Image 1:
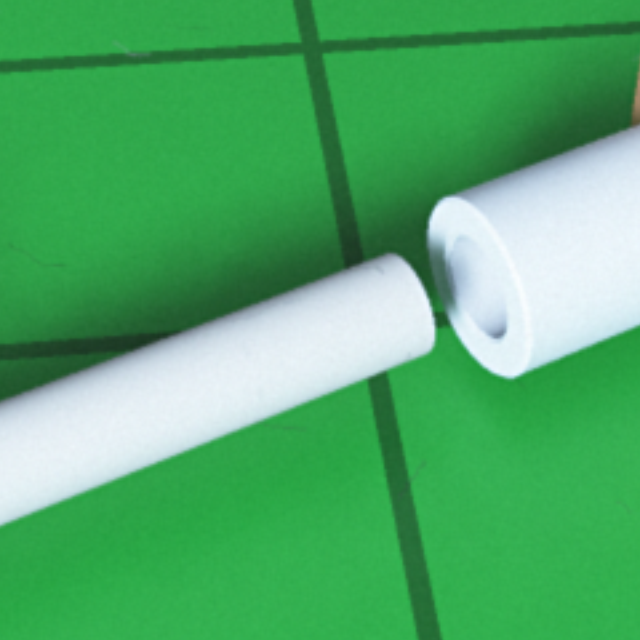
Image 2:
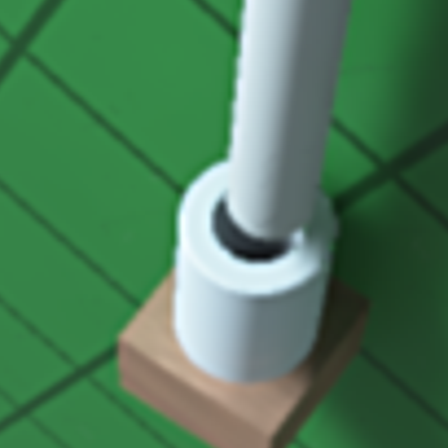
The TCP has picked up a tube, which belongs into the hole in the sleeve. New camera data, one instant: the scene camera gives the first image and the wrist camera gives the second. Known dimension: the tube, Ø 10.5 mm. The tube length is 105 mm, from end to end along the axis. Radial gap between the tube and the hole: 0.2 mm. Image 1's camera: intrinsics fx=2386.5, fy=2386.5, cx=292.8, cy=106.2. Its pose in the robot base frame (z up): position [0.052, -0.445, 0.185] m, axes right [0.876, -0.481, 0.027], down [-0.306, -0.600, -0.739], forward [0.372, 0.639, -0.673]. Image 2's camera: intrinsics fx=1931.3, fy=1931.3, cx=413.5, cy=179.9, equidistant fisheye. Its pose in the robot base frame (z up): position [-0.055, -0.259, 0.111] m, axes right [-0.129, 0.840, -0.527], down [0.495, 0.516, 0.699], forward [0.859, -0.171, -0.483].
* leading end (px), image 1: (406, 303)
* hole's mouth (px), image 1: (475, 288)
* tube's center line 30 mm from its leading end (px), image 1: (133, 411)
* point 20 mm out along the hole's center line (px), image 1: (299, 358)
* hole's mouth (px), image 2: (258, 222)
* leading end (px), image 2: (271, 199)
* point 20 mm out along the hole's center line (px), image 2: (269, 137)
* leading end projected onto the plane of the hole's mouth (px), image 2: (267, 228)
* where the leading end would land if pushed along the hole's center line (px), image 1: (468, 279)
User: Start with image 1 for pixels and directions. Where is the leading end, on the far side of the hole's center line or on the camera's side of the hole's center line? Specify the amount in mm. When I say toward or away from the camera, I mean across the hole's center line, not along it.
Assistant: far side, 1 mm
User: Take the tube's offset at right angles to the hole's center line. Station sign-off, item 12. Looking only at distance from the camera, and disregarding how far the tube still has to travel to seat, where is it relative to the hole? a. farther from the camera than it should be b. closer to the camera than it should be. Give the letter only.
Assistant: a
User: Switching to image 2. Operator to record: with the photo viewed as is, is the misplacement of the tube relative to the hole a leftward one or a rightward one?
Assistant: Rightward
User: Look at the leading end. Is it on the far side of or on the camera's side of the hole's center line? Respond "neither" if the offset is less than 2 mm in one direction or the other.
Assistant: neither
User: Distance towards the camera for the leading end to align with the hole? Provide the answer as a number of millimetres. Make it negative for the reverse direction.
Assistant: -1
